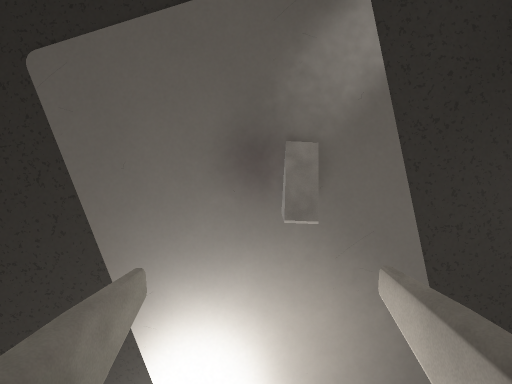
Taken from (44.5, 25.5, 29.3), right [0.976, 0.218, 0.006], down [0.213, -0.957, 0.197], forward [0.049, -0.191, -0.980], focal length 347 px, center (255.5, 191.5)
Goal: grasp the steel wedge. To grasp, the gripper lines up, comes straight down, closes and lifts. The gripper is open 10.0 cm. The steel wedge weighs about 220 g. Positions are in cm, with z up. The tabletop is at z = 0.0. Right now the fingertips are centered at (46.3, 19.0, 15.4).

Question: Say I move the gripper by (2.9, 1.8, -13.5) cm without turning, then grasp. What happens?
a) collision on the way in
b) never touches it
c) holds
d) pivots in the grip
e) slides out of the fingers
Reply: c
